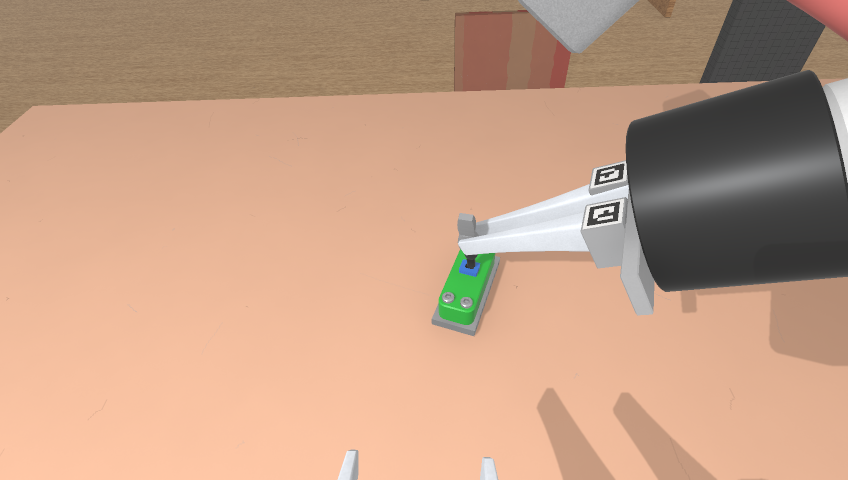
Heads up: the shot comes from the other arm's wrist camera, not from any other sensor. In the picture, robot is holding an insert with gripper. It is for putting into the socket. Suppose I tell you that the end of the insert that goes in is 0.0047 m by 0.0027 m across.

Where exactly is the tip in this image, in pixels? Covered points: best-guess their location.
(471, 264)

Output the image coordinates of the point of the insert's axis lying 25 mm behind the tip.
(469, 245)

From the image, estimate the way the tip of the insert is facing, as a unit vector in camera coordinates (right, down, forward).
[0.14, 0.45, 0.88]

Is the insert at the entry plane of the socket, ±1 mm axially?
Yes

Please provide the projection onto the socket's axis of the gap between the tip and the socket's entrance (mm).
1

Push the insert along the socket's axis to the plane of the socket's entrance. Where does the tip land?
(471, 265)

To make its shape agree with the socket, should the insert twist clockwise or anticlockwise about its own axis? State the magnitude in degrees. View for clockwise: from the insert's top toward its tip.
Hard to tell from this view: somewhere between 28° clockwise and 12° anticlockwise. A closer look or another angle would help.

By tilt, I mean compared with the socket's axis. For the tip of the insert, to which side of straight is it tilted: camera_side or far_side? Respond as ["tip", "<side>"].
["tip", "far_side"]

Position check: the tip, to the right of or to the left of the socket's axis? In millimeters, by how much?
1 mm right

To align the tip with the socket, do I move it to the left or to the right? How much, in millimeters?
1 mm left

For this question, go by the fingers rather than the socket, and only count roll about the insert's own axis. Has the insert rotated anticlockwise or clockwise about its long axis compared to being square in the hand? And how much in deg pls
Unclear from this view: probably between 17° clockwise and 22° anticlockwise. A closer look or another angle would help.

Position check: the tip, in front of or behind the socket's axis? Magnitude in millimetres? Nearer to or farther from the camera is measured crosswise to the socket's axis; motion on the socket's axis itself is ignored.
1 mm behind

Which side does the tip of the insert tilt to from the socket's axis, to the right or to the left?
Right

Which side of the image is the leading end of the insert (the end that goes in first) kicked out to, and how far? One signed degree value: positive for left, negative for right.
-4°

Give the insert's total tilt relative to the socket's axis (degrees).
19
